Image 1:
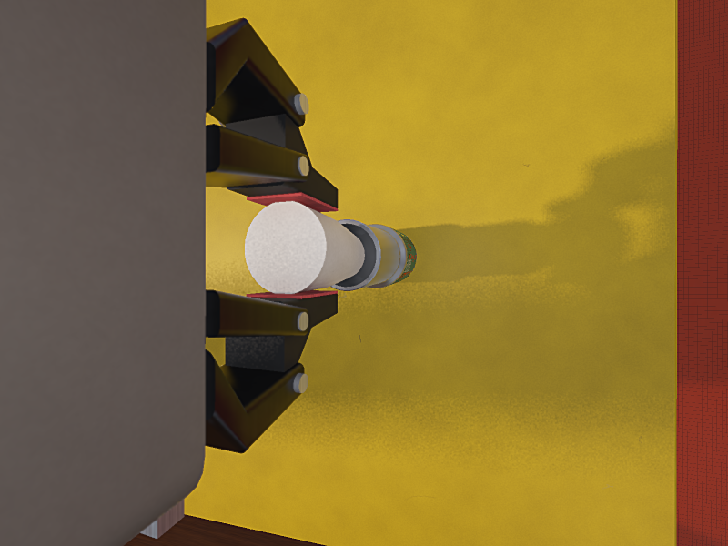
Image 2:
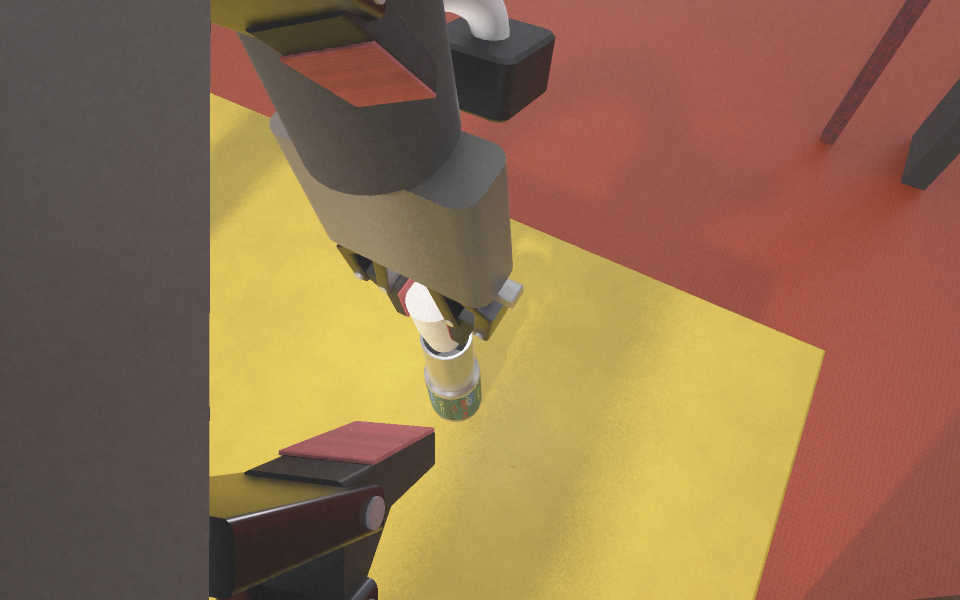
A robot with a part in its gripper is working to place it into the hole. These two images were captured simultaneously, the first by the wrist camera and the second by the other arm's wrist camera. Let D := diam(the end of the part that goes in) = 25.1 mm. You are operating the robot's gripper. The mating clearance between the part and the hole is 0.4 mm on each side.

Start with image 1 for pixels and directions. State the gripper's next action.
Swing the part's back end 2 deg toward the bottom of the picture and 3 deg toward the viewer, pivoting on its tip. Move the part 1.1 mm toward the viewer. Then guide it straight in.
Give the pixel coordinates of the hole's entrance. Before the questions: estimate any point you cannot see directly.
(345, 255)
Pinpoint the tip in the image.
(342, 255)
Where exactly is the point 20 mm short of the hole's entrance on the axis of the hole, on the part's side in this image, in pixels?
(327, 254)
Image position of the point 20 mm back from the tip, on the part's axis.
(320, 252)
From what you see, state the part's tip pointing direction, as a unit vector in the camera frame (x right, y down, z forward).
[0.32, 0.00, 0.95]
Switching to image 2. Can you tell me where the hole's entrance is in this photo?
(446, 335)
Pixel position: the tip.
(444, 336)
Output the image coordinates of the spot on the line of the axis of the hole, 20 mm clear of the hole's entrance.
(443, 318)
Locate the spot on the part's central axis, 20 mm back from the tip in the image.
(439, 320)
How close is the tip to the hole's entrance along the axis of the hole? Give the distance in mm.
0.8 mm
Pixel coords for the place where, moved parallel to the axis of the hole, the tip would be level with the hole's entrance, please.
(444, 337)
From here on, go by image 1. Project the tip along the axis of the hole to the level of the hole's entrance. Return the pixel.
(343, 255)
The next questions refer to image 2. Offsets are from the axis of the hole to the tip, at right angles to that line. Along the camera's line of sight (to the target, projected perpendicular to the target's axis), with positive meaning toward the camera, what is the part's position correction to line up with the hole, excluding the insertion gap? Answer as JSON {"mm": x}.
{"mm": -0.8}
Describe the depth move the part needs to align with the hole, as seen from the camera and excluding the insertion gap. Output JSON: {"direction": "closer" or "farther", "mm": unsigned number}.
{"direction": "farther", "mm": 0.8}
